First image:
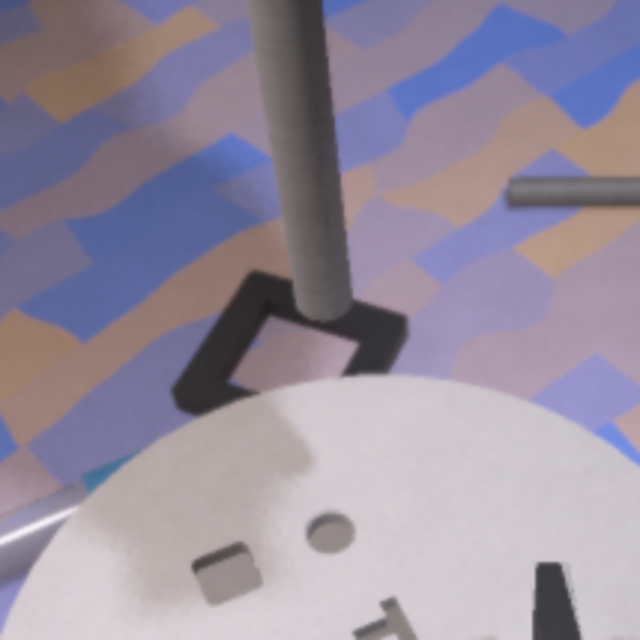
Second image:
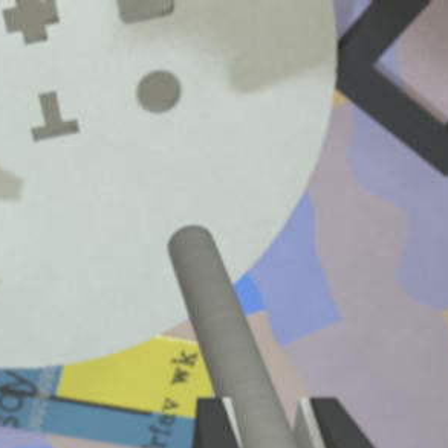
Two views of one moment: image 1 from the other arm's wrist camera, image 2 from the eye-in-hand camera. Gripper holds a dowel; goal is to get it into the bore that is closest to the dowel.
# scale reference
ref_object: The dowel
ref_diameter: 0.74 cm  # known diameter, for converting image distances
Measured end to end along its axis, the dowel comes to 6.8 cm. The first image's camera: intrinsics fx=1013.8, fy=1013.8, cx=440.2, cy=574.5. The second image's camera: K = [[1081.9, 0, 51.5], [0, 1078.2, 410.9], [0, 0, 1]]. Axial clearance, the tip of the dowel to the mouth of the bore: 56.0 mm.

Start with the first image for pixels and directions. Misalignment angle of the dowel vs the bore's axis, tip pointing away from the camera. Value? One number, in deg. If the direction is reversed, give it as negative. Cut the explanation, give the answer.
-3
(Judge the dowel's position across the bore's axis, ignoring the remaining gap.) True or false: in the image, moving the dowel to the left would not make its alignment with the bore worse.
True
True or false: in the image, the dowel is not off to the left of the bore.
True
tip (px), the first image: (324, 300)
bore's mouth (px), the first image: (331, 531)
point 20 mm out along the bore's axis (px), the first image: (320, 466)
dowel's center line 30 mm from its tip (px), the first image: (295, 84)
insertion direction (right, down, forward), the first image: [-0.01, 0.48, 0.88]
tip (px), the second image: (190, 246)
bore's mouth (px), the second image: (159, 93)
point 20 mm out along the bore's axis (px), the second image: (169, 132)
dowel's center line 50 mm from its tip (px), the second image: (262, 441)
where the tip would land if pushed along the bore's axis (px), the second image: (157, 113)
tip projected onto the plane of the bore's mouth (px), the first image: (353, 526)
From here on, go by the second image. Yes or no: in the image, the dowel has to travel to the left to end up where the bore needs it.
No
